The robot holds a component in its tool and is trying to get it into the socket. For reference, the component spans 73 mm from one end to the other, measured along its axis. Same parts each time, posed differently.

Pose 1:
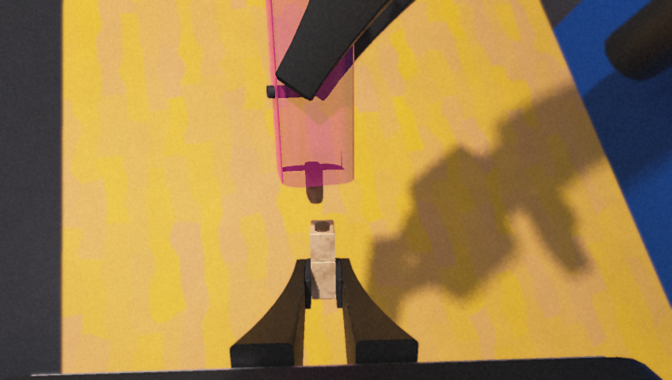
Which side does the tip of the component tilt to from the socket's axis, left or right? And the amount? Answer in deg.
right, 1°
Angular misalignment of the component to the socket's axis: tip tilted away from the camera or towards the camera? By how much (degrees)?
away, 3°
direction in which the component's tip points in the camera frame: [0.02, 0.95, 0.31]

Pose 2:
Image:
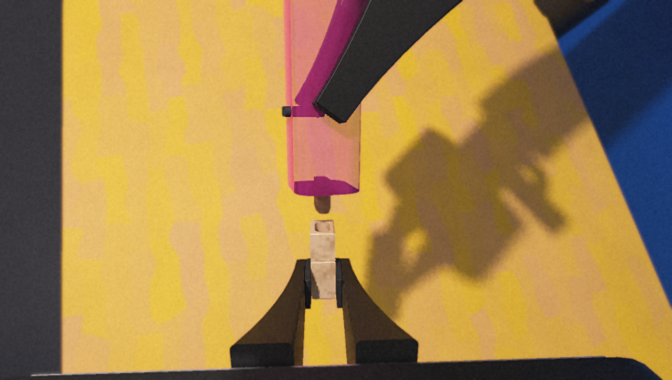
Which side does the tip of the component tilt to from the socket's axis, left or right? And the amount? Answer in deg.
left, 1°
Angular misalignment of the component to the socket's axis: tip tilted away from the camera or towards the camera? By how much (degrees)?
towards, 3°
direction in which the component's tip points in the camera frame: [0.00, 0.98, 0.22]

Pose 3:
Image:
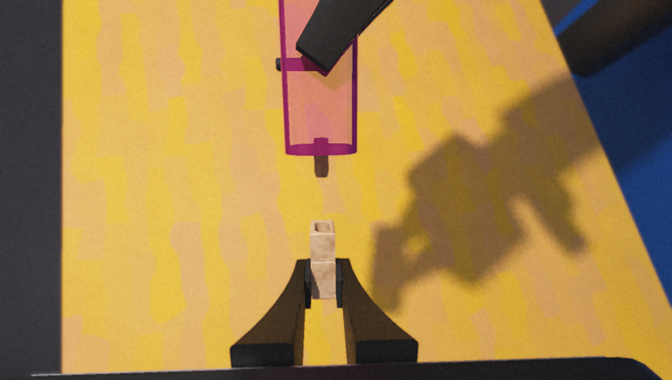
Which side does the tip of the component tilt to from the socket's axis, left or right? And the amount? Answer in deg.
0°
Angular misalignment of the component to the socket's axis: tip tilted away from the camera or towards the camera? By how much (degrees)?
0°
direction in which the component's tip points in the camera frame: [0.01, 0.96, 0.27]

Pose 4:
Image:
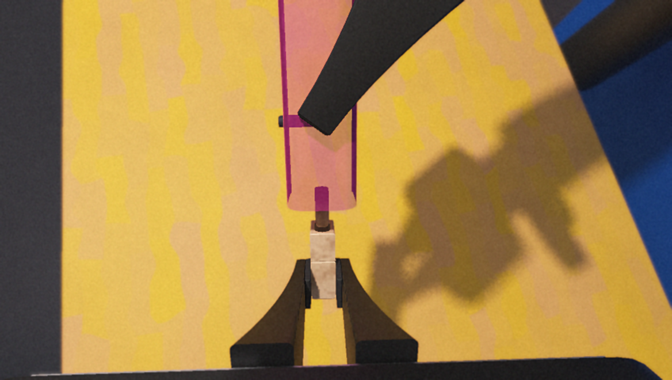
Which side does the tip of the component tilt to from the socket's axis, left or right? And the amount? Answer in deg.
0°
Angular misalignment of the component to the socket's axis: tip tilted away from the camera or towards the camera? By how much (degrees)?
0°
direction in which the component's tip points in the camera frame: [0.01, 0.96, 0.27]

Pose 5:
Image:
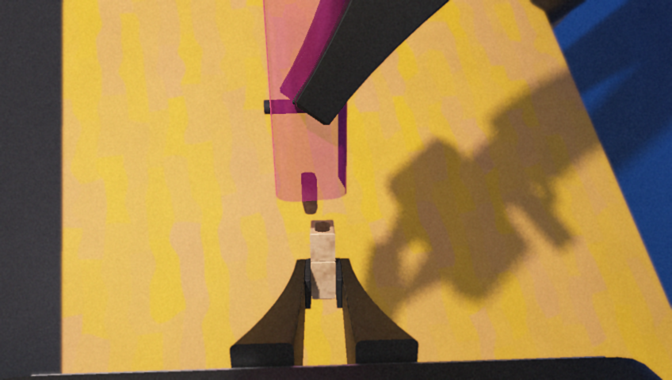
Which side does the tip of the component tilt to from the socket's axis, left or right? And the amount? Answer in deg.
0°
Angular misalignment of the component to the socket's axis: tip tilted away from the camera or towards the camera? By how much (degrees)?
away, 6°
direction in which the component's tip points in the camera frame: [0.01, 0.93, 0.36]

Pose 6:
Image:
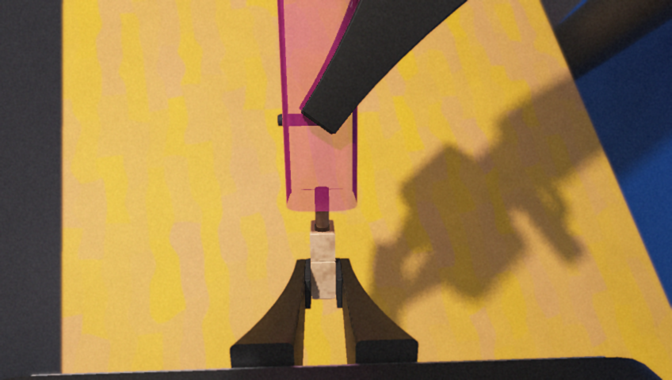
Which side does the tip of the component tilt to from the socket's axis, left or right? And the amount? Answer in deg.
0°
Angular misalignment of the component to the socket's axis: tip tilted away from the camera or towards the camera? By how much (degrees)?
0°
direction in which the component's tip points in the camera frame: [0.01, 0.96, 0.26]

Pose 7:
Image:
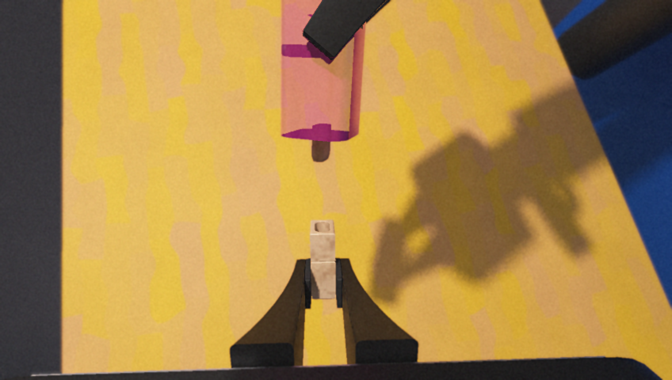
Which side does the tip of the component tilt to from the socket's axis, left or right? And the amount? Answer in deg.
left, 3°
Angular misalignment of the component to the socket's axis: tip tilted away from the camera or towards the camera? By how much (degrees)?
away, 2°
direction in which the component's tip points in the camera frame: [-0.04, 0.95, 0.30]

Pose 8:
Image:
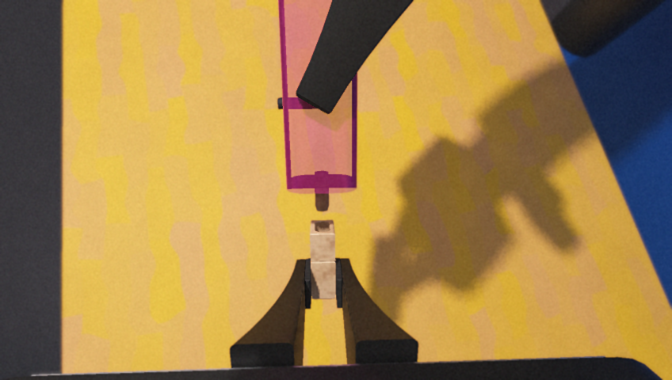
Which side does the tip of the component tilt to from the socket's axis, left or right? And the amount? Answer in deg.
0°
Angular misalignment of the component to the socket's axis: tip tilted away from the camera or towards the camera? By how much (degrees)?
0°
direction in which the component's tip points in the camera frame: [0.01, 0.96, 0.27]
